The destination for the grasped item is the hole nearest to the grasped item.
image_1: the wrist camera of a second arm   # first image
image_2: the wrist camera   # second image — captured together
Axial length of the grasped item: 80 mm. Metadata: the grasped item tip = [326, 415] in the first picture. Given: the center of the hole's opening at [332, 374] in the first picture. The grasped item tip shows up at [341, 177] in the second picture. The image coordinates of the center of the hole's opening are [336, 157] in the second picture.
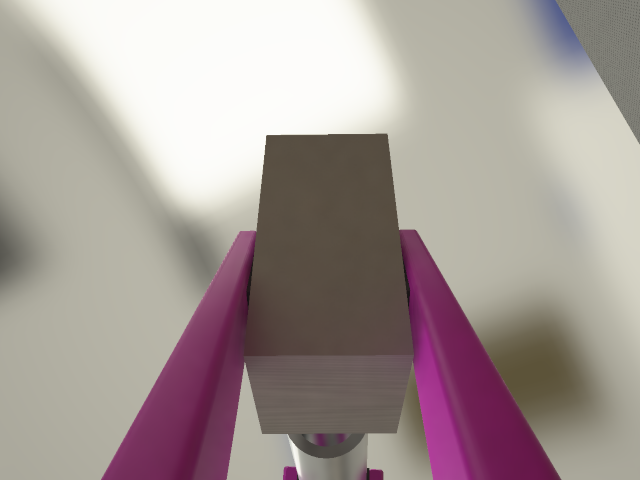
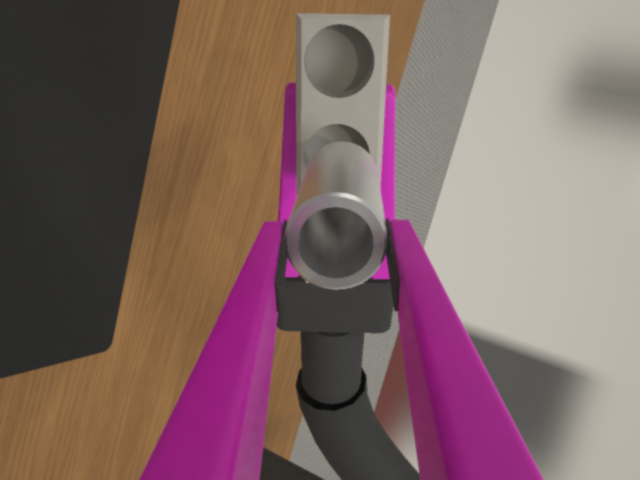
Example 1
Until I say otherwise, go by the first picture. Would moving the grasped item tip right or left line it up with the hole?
Right
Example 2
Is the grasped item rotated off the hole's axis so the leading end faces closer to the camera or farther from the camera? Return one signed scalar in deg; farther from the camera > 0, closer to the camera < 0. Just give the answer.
-1
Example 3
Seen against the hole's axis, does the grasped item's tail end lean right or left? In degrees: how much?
Right, 2 degrees
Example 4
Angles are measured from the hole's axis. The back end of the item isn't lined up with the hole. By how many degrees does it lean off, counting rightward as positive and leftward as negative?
+2°
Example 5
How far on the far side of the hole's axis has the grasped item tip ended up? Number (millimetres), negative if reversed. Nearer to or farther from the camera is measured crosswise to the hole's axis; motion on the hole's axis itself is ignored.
-3
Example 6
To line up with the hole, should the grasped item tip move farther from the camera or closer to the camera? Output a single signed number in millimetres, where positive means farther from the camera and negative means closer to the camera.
3
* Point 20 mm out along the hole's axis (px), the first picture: [332, 401]
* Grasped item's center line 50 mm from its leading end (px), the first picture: [331, 461]
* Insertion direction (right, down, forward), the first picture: [-0.02, -0.65, -0.76]
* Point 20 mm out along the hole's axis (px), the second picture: [337, 167]
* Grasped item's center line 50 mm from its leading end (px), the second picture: [338, 212]
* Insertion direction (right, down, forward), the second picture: [0.02, -0.37, 0.93]
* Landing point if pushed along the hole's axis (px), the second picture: [341, 162]
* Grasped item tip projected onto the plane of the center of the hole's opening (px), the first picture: [325, 381]
